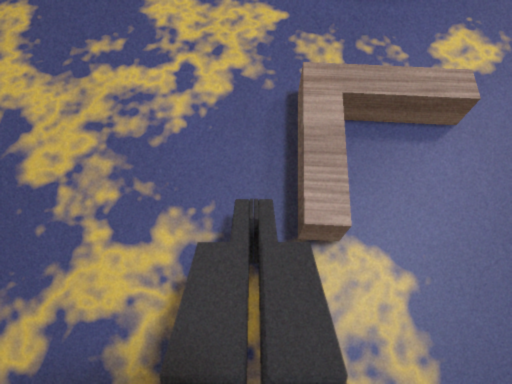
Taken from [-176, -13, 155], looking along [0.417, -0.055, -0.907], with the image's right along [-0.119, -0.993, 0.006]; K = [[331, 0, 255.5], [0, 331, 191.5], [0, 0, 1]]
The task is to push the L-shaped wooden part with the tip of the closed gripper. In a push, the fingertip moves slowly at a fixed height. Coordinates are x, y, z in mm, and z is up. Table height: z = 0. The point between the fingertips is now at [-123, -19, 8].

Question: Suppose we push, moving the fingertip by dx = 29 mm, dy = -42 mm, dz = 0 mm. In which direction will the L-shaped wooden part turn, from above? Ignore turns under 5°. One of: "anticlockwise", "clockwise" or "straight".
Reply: anticlockwise
